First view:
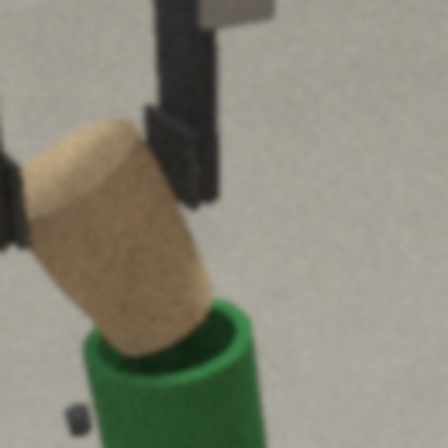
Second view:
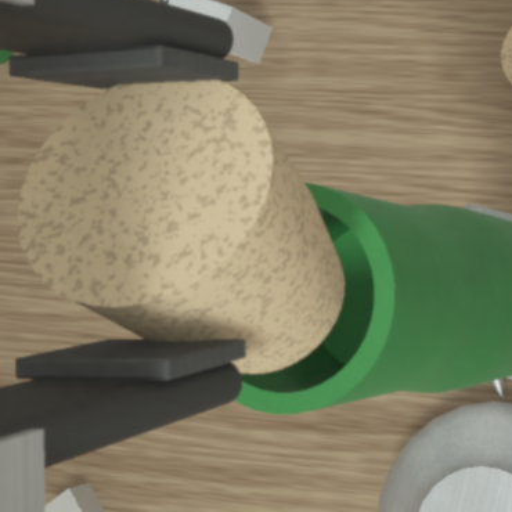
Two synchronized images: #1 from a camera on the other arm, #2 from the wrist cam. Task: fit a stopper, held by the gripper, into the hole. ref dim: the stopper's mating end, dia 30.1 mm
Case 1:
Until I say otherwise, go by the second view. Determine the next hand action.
Tilt the stopper's back end 20.3° down in the image and 5.1° away from the camera, pivoting on its leading end. Then guide it straight in.
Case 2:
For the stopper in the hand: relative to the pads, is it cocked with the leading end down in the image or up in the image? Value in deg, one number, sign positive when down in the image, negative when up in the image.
26.0
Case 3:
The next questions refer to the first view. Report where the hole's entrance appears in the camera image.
(167, 337)
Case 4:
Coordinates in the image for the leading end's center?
(163, 313)
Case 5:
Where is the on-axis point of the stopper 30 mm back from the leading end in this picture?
(91, 204)
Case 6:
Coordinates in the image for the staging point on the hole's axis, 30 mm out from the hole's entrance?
(146, 211)
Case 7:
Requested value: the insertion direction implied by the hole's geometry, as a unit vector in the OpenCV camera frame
[0.13, 0.87, 0.47]
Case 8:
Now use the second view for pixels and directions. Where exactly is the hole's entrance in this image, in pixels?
(285, 296)
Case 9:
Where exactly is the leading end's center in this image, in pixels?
(267, 296)
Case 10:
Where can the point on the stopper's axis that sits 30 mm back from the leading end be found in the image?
(179, 215)
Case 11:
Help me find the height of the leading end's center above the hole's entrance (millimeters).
6 mm
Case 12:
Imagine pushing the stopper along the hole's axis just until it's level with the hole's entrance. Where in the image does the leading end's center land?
(285, 296)
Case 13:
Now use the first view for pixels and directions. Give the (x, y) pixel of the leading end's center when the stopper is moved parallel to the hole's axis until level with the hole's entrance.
(167, 337)
